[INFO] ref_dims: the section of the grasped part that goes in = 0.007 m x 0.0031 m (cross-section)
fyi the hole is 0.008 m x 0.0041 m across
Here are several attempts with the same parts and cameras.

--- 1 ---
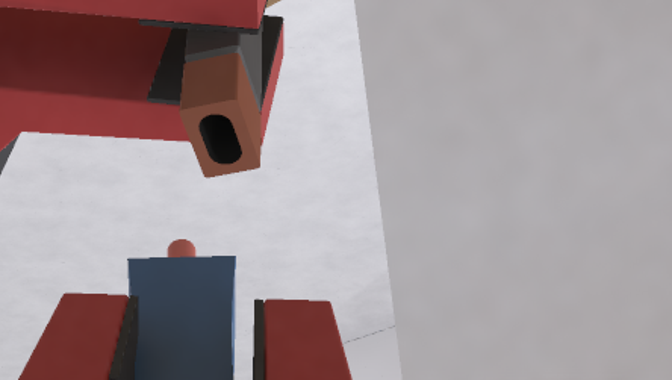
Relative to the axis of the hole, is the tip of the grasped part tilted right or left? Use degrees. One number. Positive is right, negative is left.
-4

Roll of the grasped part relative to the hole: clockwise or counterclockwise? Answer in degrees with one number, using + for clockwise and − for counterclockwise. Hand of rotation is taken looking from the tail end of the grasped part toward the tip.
16
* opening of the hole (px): (220, 139)

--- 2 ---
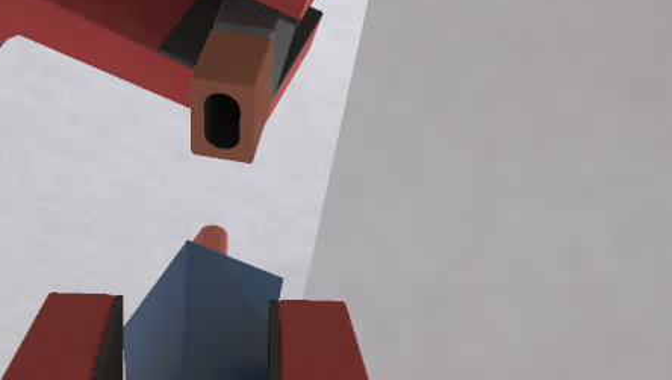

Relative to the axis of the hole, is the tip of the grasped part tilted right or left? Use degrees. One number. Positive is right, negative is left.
-11

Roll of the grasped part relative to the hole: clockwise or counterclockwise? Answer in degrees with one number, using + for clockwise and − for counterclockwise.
28
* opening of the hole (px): (222, 121)

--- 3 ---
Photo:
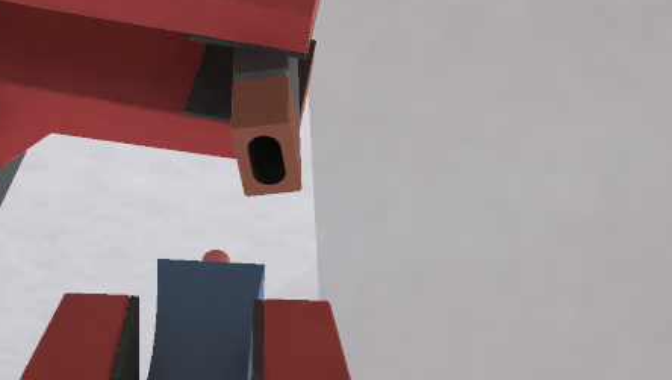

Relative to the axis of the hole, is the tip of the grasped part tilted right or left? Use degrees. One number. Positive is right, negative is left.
2

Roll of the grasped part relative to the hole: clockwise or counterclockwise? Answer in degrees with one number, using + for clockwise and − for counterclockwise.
10
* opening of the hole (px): (266, 160)

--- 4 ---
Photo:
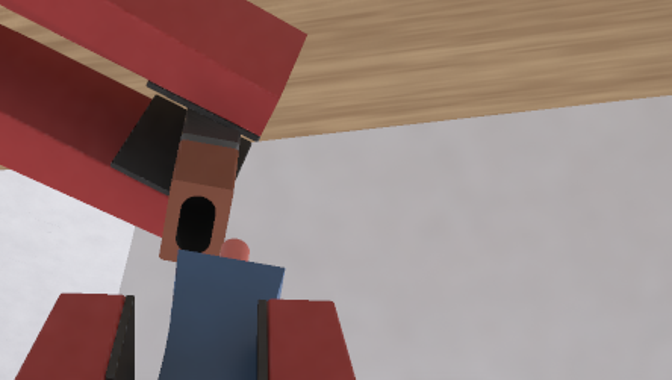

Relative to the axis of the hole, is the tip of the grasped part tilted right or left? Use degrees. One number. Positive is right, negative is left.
3

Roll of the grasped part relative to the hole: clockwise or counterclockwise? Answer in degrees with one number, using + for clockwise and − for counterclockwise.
-3
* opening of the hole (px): (195, 225)
